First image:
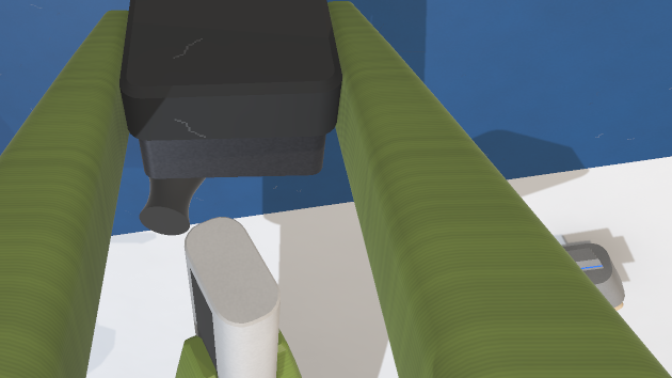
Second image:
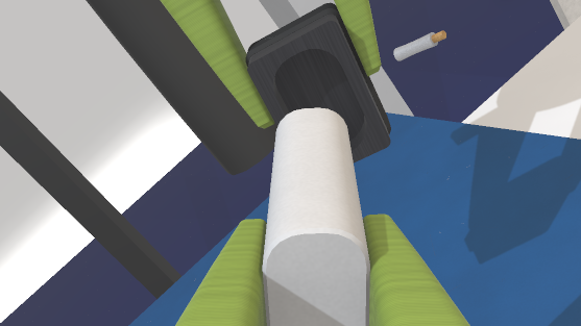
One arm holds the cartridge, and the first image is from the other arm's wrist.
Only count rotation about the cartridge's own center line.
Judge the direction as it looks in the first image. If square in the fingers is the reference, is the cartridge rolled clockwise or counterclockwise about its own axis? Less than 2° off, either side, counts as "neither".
neither

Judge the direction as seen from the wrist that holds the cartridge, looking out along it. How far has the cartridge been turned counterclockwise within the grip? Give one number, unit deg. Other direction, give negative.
0
